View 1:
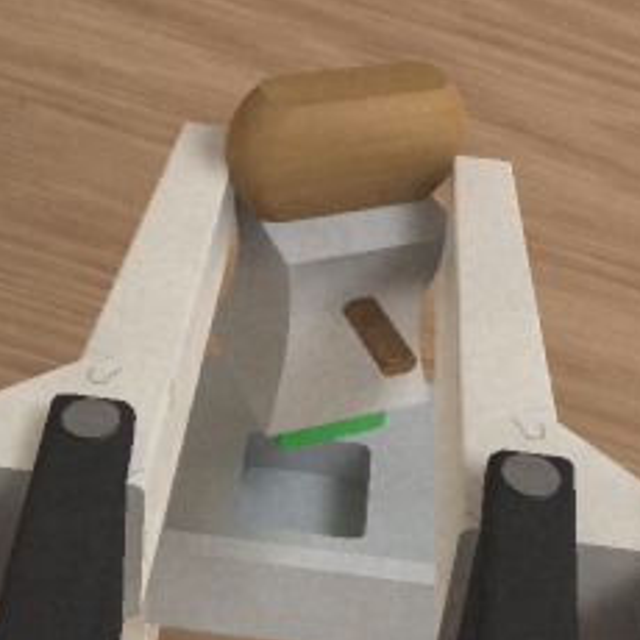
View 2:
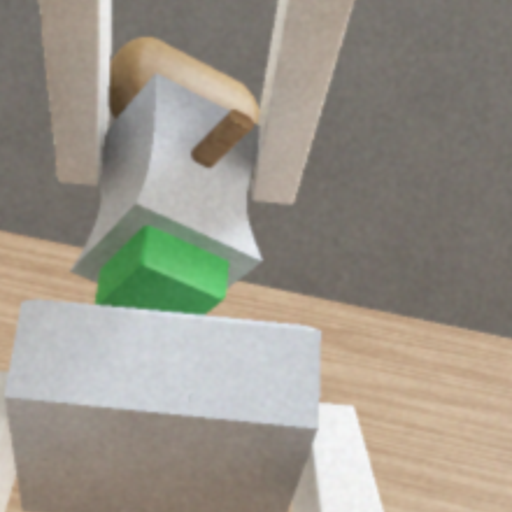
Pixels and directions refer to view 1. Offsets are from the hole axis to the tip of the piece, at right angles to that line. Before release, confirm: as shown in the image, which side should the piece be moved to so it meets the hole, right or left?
Right
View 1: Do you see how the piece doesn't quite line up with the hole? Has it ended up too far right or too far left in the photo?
It's ended up too far left.
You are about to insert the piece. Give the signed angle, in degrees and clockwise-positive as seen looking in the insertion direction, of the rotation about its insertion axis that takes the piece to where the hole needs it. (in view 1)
+28°
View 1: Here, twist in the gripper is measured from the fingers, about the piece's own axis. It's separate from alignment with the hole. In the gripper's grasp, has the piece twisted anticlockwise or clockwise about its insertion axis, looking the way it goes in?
Anticlockwise
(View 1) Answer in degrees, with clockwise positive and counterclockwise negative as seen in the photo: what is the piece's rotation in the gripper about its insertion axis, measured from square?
-28°
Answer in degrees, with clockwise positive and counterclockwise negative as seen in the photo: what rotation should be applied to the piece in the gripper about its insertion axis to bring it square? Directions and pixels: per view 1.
+28°
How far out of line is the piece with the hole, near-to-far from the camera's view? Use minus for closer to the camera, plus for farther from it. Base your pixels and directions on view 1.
+3.6 mm
